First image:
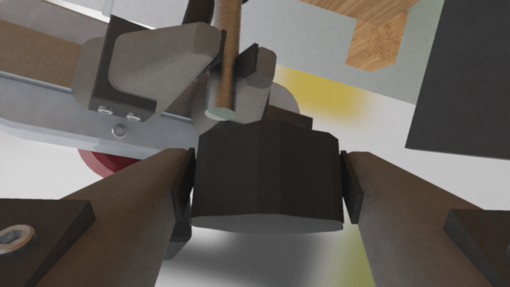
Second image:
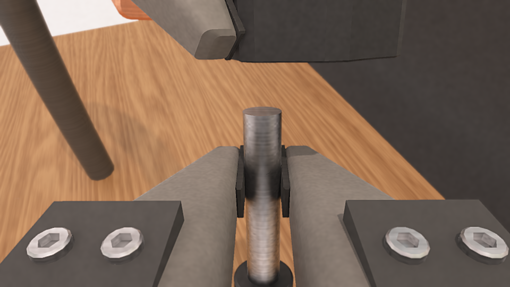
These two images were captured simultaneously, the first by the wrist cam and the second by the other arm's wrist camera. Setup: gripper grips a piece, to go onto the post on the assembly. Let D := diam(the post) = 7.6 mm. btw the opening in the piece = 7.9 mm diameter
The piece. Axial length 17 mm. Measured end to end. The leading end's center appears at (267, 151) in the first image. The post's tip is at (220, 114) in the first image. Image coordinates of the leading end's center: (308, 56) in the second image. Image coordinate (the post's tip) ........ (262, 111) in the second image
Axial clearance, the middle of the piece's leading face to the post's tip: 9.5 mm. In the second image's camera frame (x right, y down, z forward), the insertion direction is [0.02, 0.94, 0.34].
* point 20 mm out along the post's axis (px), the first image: (214, 195)
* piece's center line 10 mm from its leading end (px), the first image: (266, 193)
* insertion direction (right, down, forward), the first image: [0.03, -0.94, 0.34]
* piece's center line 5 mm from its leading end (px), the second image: (309, 30)
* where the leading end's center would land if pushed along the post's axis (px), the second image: (306, 102)
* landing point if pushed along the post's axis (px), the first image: (267, 114)

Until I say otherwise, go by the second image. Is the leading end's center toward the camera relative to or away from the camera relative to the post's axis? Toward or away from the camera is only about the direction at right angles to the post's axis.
away

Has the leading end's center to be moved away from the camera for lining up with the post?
no

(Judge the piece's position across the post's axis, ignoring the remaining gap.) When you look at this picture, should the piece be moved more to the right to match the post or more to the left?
left

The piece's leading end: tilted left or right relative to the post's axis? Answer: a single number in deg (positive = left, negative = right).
-1
